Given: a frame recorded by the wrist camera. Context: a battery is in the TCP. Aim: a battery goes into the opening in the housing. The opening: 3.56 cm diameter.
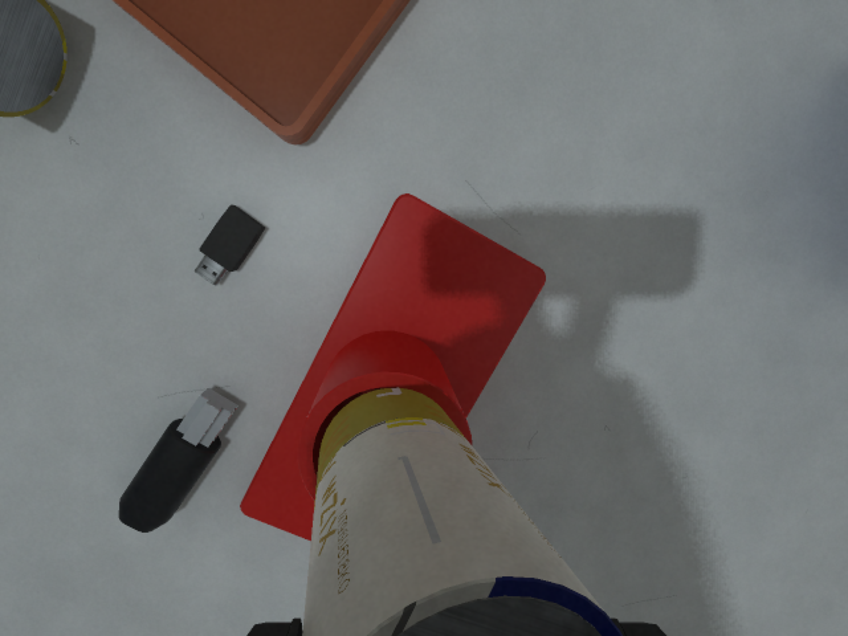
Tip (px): (390, 454)
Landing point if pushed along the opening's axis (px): (390, 449)
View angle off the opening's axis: 30°
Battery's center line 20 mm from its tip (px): (404, 500)
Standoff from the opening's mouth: 2.4 mm
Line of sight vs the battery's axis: 26°
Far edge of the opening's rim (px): (387, 520)
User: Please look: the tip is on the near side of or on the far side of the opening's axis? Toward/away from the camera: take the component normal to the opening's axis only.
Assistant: Near side
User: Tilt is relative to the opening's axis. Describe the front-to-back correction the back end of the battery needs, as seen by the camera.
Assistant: Leaning away from the camera
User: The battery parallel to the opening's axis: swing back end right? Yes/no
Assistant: No
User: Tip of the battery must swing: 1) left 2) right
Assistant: 2
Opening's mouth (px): (386, 456)
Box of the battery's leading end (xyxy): [319, 387, 456, 520]
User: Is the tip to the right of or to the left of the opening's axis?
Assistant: Right
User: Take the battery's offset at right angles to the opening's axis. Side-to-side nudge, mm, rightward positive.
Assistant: -0.9 mm
